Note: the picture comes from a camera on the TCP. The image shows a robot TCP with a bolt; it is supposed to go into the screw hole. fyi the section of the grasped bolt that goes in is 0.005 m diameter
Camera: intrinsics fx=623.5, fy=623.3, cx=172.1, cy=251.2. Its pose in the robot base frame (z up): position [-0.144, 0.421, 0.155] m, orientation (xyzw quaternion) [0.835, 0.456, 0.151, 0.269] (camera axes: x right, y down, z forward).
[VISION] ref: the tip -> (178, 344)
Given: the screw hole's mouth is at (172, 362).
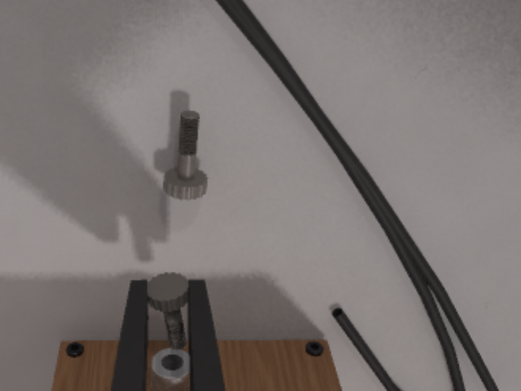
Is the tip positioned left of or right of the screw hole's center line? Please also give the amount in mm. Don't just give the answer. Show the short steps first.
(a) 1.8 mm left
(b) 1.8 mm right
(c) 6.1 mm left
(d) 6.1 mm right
Tip at (178, 344), screw hole at (172, 362)
Gap along the axis ≈ 7.1 mm
Pushed straight in, it lands at (178, 361)
Its miss has a component of 6.2 px right
Scale that way ≈ 3.4 px/mm
Offset = 6.2 / 3.4 = 1.8 mm
Answer: b
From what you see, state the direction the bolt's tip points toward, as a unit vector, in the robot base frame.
[0.91, -0.41, -0.01]
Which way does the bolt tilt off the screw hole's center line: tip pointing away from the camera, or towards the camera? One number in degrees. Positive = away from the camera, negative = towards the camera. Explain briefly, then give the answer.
Tip at (178, 344)
20 mm back along its center line: (168, 291)
If it were straight, that would be at (179, 290)
The difference has a component of 0.6 px towards the camera
At about 2.38 px/mm, that's 0.6 / 2.38 = 0.3 mm
Its tail end leans asin(0.3 / 20) = 1° that way, so its tip points away from the camera
Answer: 1
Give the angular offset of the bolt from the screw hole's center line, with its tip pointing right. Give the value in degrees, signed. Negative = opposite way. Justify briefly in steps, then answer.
Tip at (178, 344)
20 mm back along its center line: (168, 291)
If it were straight, that would be at (179, 290)
The difference has a component of 10.9 px left
At about 3.72 px/mm, that's 10.9 / 3.72 = 2.9 mm
Its tail end leans asin(2.9 / 20) = 8° that way, so its tip points right
Answer: 8
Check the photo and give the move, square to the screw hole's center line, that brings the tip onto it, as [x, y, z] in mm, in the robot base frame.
[-1.0, -1.5, 0.1]
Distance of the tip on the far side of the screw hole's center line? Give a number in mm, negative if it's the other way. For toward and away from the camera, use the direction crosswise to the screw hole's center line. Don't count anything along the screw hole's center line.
0.1
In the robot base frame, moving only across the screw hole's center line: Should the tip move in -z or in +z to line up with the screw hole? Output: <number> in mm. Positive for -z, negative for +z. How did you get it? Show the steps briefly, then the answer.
Move right ≈ -1.8 mm, along [0.54, 0.84, 0.02]
Move away from the camera ≈ -0.1 mm, along [0.01, 0.01, -1.00]
z: -1.8 × 0.02 + -0.1 × -1.0 = 0.1 mm
Answer: -0.1
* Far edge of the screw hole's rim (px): (172, 354)
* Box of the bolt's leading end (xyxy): [170, 338, 186, 350]
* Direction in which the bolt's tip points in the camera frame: [0.14, 0.79, 0.59]
